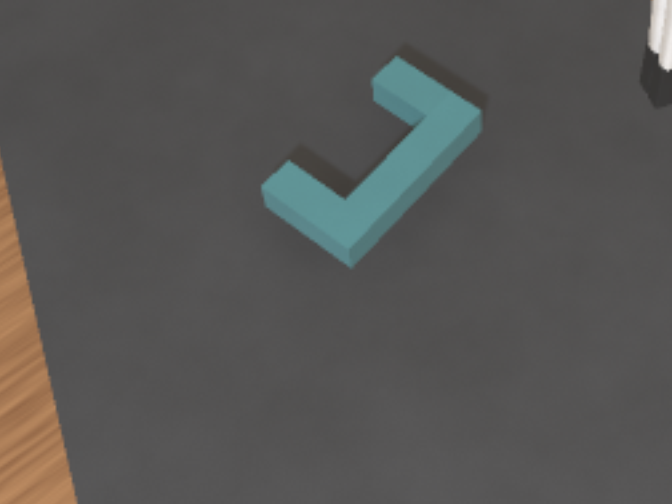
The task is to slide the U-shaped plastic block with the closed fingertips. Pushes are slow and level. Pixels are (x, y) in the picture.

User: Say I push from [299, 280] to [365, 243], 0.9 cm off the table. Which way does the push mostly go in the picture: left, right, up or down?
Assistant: right

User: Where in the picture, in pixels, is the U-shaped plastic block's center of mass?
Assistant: [384, 165]

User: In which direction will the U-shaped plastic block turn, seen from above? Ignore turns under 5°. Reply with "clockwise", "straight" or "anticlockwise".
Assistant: anticlockwise
